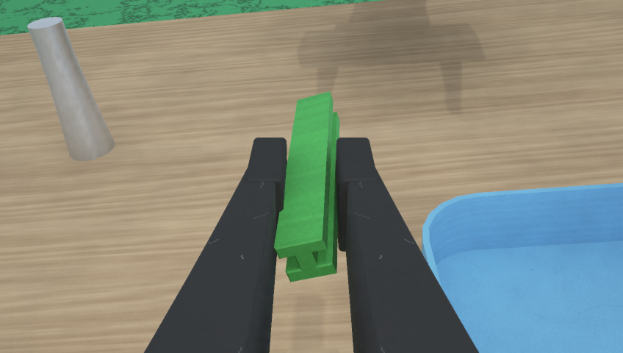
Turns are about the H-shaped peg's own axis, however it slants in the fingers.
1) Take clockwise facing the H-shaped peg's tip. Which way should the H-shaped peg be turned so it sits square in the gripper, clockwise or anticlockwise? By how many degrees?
18° anticlockwise
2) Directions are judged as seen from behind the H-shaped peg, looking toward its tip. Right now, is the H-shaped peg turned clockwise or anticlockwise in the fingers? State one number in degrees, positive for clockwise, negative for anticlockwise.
-18
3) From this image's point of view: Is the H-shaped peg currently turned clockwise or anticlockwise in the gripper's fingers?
Anticlockwise
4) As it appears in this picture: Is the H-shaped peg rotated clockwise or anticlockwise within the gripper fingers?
Anticlockwise
